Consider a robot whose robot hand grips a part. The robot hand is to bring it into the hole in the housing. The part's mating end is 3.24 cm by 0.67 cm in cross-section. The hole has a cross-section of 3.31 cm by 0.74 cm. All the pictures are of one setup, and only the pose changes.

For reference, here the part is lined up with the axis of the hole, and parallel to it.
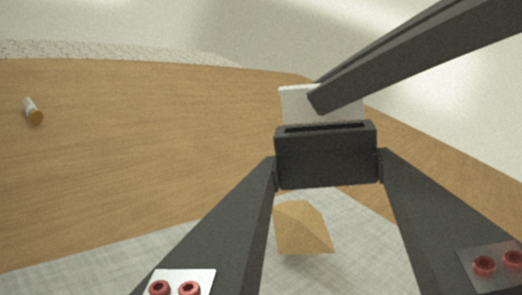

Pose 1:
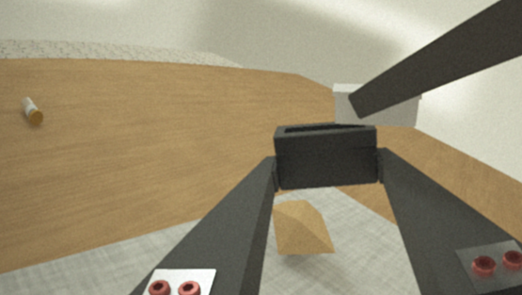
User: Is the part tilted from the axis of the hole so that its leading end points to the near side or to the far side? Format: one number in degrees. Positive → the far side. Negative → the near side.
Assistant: 14
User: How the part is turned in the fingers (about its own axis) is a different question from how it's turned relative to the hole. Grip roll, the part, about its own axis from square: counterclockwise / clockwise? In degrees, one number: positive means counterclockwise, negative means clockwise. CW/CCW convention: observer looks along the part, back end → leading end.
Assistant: 30
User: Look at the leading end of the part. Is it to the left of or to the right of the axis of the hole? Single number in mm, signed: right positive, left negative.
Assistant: 20.9
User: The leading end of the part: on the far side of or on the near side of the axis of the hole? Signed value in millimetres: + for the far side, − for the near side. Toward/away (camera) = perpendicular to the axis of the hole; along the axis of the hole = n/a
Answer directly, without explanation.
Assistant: -1.7
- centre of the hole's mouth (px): (324, 127)

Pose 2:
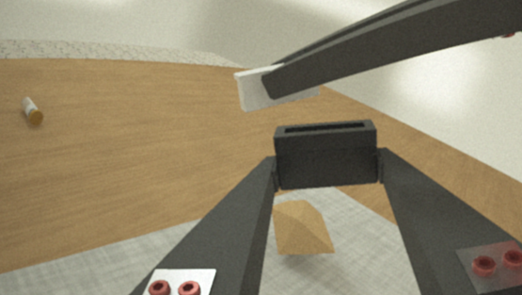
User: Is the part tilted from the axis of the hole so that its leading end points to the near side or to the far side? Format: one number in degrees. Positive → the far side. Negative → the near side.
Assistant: 4
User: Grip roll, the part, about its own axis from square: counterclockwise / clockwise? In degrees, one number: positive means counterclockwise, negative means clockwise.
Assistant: 29
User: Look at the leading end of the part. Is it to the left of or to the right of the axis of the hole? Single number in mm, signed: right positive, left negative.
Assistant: -16.5
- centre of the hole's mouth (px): (324, 127)

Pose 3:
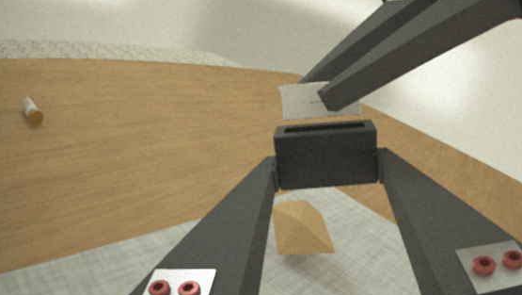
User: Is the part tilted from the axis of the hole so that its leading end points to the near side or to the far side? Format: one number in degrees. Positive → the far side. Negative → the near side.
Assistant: -10
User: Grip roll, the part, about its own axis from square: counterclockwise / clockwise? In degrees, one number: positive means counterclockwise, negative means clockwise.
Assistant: -29
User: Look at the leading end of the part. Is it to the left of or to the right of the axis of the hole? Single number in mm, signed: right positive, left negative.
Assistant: -0.6
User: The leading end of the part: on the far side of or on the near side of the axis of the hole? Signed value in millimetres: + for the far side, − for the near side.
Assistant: 6.0
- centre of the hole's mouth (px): (324, 127)

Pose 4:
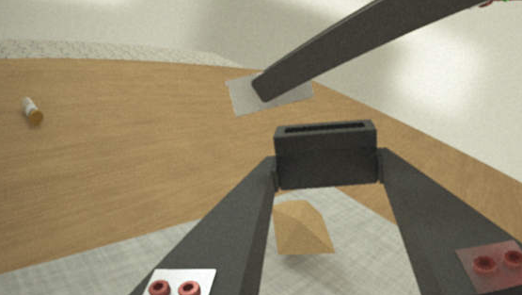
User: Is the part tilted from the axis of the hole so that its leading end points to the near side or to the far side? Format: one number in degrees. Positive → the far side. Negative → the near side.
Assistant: -7
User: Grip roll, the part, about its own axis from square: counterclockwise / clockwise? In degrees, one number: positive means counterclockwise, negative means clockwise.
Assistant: 19
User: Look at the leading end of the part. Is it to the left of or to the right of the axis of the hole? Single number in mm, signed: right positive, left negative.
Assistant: -19.4
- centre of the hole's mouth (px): (324, 127)

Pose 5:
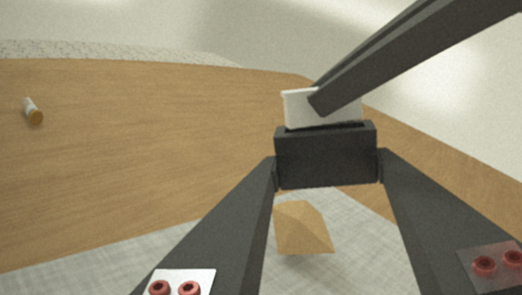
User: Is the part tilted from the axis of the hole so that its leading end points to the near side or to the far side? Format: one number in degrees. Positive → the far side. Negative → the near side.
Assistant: -4
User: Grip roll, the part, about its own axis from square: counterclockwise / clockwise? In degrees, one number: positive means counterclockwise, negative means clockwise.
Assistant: 20
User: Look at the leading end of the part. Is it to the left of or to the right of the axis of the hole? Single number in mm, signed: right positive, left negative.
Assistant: 0.3
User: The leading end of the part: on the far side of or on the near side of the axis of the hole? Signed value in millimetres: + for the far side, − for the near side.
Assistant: 2.7
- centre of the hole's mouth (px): (324, 127)

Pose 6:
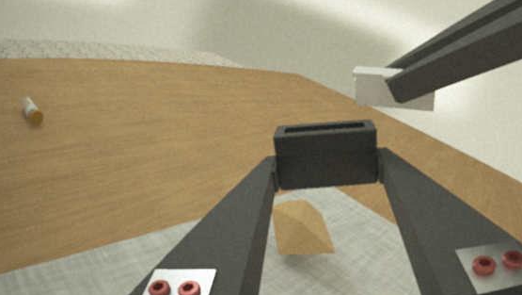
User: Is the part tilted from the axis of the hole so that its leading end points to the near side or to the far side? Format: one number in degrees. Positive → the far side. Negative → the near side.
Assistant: 13
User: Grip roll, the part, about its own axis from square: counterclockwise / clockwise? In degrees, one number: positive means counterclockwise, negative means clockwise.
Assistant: -19
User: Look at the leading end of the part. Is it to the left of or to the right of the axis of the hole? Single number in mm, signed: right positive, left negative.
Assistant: 29.4
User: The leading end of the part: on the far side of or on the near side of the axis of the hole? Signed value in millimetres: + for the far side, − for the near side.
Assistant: 4.0
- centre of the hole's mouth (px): (324, 127)

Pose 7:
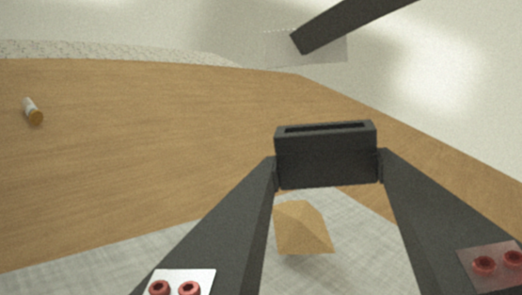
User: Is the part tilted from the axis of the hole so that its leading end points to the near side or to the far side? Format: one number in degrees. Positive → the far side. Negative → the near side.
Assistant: 0
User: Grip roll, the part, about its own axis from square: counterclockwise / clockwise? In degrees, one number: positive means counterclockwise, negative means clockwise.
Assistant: 0
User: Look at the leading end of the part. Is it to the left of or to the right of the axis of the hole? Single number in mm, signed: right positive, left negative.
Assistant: -5.1
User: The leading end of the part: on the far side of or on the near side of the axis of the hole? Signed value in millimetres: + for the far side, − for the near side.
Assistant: 2.9
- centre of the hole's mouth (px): (324, 127)
